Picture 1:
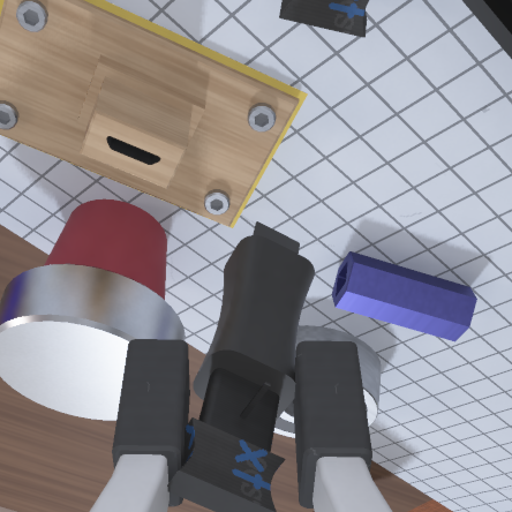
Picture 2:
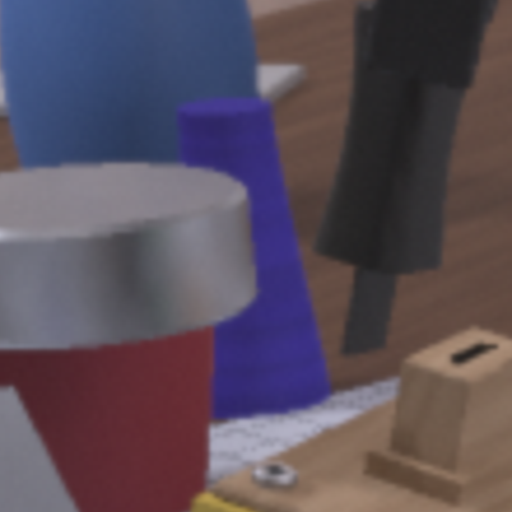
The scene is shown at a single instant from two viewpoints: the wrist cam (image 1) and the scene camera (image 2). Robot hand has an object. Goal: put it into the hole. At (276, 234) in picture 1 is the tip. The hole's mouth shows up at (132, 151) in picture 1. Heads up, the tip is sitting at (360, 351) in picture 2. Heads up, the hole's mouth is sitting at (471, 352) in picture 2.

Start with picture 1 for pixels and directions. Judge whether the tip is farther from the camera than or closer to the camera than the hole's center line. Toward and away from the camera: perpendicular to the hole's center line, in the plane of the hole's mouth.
Farther
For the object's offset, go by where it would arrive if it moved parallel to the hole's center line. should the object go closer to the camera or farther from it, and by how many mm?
closer to the camera, 9.2 mm
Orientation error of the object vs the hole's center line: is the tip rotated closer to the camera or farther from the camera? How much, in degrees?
Farther, 1°
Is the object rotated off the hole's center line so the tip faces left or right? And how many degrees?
Right, 7°
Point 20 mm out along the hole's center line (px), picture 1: (119, 214)
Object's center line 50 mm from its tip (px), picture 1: (237, 423)
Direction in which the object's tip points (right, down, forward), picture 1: [0.17, -0.71, 0.68]
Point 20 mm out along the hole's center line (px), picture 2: (493, 208)
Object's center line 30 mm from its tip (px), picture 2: (403, 113)
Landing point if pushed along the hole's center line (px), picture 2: (351, 411)
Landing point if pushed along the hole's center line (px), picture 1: (276, 209)
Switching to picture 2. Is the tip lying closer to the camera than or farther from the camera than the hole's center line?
Closer
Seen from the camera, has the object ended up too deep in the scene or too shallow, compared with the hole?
Too shallow
